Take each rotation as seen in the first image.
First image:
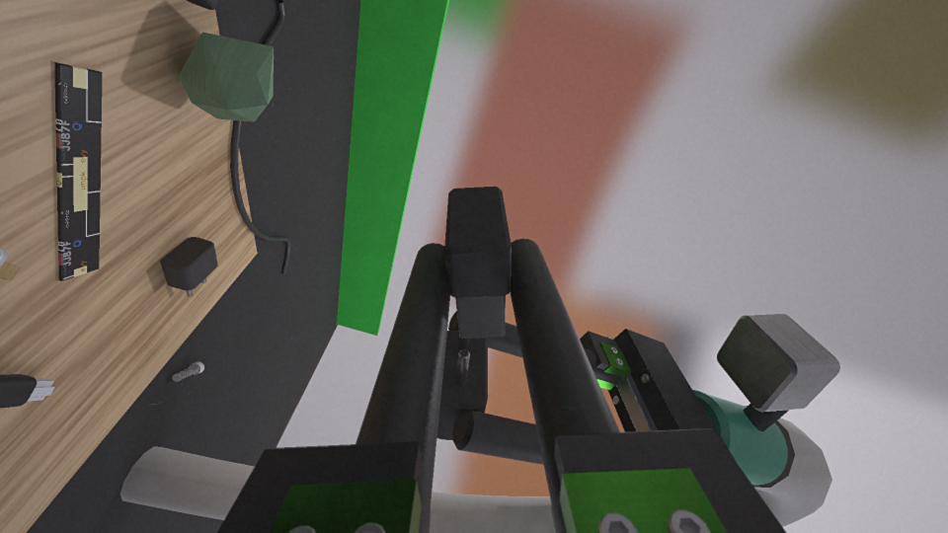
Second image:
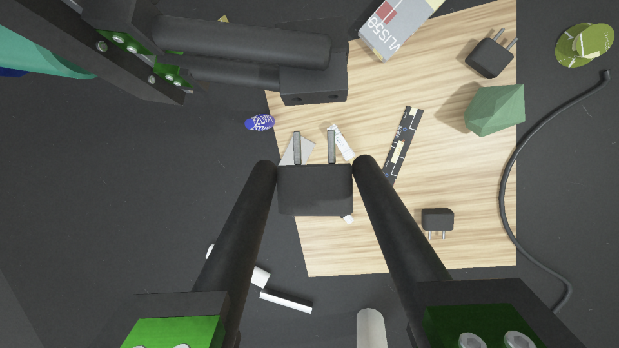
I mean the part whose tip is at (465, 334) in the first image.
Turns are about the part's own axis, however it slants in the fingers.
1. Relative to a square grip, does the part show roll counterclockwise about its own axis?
no
